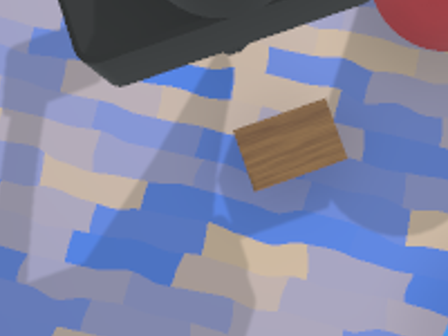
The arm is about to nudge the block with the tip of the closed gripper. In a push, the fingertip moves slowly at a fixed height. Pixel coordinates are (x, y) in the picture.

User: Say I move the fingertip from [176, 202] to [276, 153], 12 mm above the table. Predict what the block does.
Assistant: It slides along with almost no turn.

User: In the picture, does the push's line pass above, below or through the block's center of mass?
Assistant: Through it
